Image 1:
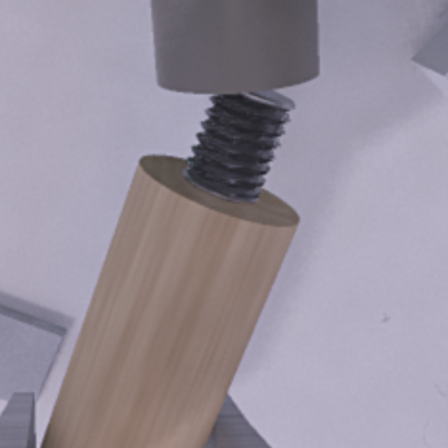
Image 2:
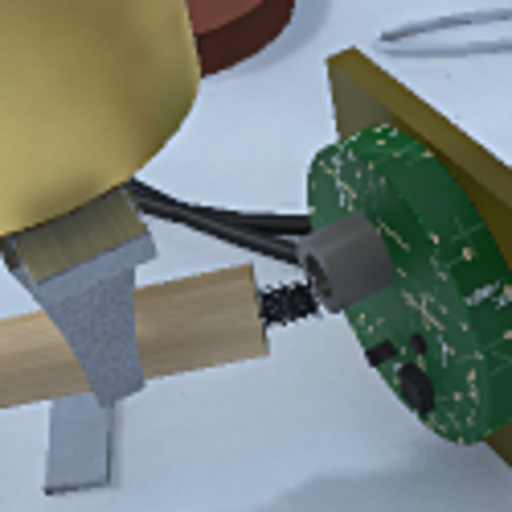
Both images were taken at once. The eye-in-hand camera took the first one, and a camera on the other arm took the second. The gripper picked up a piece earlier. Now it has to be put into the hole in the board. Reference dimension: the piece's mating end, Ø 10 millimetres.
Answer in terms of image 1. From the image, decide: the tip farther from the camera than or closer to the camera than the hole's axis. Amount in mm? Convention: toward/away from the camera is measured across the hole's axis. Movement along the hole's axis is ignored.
farther, 3.2 mm
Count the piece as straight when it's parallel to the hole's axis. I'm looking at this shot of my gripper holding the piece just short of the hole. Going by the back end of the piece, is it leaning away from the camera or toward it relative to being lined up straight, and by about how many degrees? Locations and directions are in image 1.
Toward the camera, 4°
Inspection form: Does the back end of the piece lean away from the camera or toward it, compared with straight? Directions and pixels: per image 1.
The back end leans 4° toward the camera.
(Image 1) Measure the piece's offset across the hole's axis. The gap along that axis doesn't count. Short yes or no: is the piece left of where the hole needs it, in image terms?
No
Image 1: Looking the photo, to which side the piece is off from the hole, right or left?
Right
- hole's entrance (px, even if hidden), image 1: x=236, y=76
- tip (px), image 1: x=257, y=89
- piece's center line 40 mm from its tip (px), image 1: x=144, y=382
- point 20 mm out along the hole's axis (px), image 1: x=245, y=242
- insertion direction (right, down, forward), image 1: [-0.09, -0.96, -0.25]
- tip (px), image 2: x=317, y=297
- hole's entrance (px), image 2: x=318, y=276
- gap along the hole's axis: 2.3 mm
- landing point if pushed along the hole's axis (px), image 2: x=326, y=292
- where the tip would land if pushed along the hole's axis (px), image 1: x=256, y=70
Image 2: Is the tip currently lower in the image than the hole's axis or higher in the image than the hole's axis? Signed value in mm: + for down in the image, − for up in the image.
+3.9
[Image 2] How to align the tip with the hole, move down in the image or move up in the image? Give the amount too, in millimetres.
up, 3.9 mm
